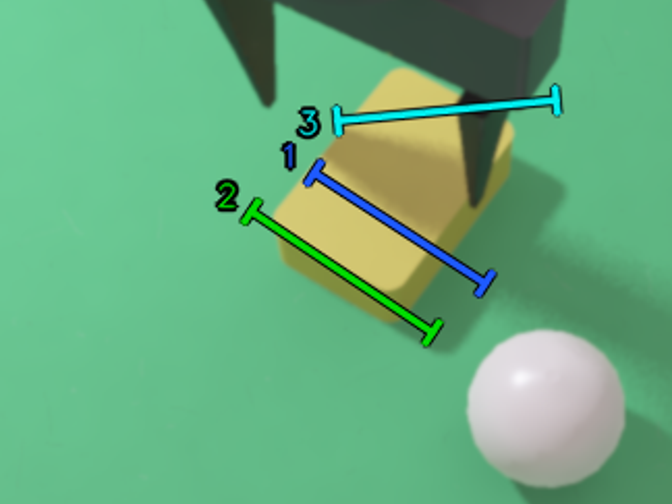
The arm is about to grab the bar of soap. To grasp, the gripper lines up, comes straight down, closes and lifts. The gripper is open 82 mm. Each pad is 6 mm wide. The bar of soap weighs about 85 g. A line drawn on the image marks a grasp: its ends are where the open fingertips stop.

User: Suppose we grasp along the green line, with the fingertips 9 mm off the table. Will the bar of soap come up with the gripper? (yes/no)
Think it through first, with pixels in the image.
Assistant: Open fingertips: (251, 211) and (432, 332)
Way in: clear.
The fingers overlap it by 16 mm from their tips.
Width at the pads: 53 mm
Once gripped, the pads press on it head-on.
Weight: about 85 g
Center of mass: (396, 192), 36 mm horizontally from the middle of where it's gripped
The pads can hold that.
Answer: yes
